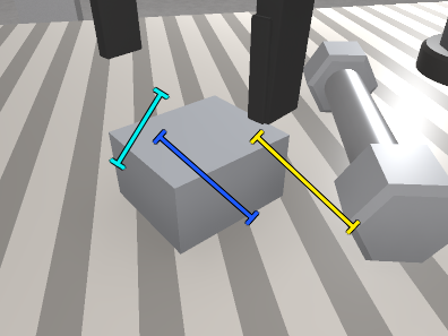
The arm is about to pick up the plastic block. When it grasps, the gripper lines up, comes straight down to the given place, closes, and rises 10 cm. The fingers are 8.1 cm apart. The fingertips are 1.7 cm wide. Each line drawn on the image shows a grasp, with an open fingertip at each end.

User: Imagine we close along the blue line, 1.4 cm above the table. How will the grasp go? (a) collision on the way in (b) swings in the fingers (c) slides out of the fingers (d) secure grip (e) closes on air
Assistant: d
